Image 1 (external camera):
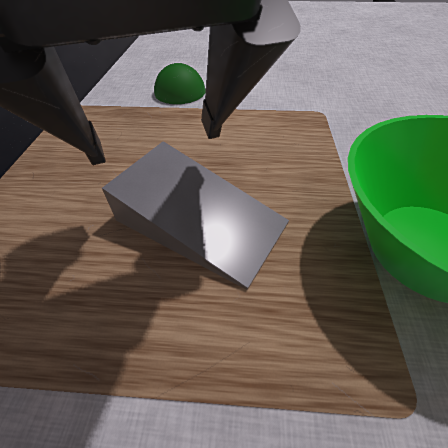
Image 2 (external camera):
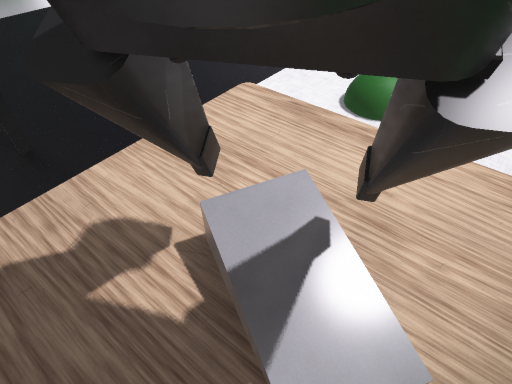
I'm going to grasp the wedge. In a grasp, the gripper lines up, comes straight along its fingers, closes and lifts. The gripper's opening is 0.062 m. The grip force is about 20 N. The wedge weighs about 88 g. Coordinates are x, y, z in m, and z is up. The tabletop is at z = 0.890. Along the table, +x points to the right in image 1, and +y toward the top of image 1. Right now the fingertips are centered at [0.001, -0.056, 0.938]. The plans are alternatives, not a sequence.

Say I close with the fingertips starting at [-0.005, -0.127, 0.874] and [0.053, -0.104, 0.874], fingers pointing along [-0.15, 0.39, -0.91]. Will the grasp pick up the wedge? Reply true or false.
false

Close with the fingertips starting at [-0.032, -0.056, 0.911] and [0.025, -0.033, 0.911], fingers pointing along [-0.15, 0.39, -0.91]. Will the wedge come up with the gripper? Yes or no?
No

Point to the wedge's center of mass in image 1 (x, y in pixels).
[183, 203]

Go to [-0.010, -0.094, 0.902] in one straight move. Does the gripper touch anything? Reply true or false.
true
